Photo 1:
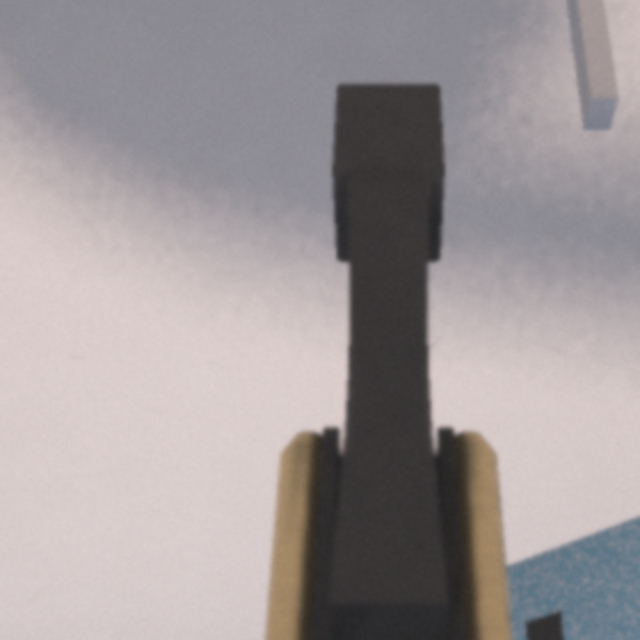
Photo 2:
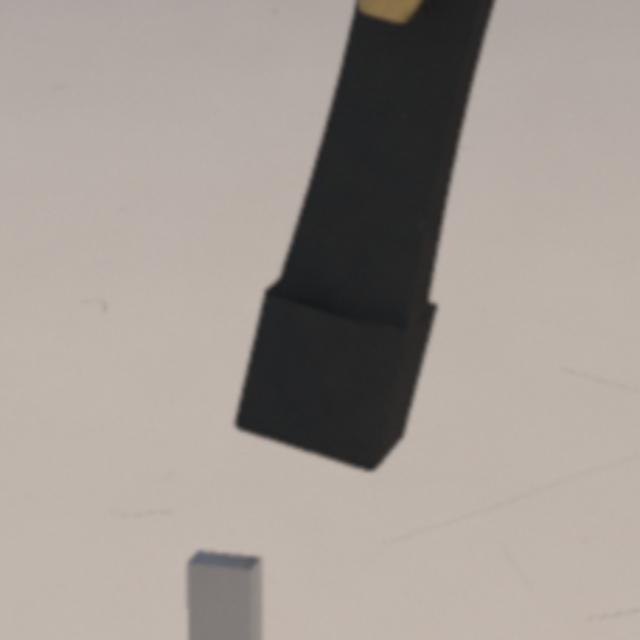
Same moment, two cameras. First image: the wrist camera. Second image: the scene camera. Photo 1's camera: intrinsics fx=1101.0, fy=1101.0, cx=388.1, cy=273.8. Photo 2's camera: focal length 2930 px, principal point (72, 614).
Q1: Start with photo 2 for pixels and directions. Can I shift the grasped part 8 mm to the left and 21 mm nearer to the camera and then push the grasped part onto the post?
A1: Not yet. Tilt the grasped part's rear end 13° to the left and 3° further from the camera, pivoting on its leading end. Then make that move, and slide it straight on.
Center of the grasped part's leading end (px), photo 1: (388, 132)
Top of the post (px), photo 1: (600, 114)
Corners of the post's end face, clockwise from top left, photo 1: (591, 97), (619, 97), (610, 130), (583, 130)
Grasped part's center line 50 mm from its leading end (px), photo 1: (388, 590)
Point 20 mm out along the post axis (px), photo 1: (625, 281)
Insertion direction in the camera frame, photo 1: [-0.01, -0.85, 0.52]
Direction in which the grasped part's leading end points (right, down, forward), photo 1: [0.00, -0.71, 0.70]
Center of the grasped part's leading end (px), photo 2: (319, 433)
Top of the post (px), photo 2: (224, 560)
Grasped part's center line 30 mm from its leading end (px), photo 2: (403, 88)
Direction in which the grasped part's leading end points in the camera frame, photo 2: [-0.19, 0.88, 0.44]
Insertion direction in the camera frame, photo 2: [0.03, 0.92, 0.39]
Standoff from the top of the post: 3 mm
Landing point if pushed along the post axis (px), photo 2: (318, 469)
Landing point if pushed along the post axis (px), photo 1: (388, 108)
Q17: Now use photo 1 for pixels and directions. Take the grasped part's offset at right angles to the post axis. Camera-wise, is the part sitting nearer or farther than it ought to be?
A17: nearer
